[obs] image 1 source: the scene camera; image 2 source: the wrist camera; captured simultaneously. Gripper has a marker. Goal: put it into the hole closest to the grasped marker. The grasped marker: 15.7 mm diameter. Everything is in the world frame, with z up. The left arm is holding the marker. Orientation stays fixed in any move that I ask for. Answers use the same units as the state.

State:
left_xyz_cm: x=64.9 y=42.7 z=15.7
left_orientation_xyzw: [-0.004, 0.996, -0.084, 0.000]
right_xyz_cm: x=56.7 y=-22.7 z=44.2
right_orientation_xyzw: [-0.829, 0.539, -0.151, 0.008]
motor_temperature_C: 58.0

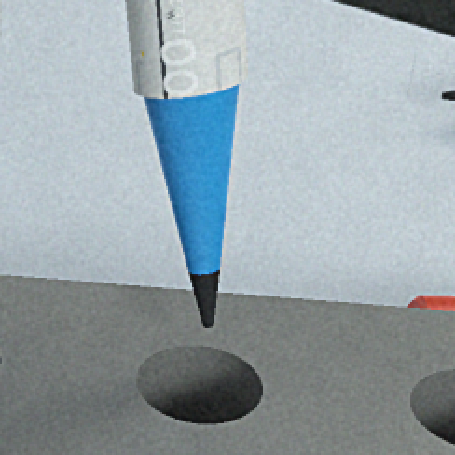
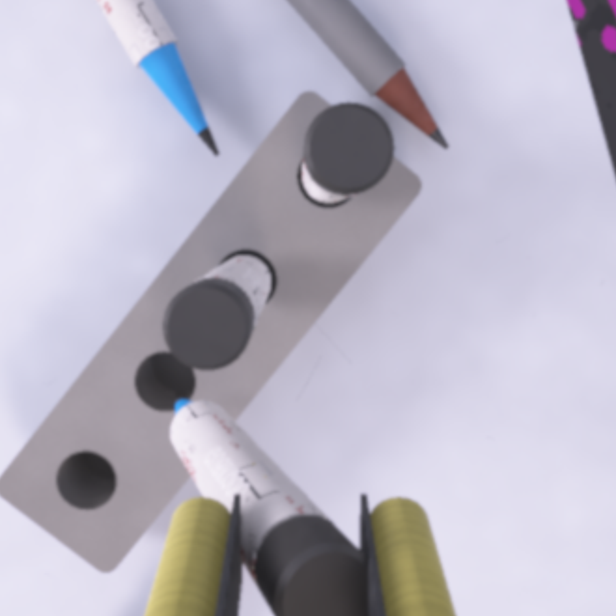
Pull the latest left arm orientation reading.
[-0.004, 0.996, -0.084, 0.000]

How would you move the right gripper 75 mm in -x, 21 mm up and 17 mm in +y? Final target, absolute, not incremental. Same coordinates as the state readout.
x=49.2 y=-21.0 z=46.3
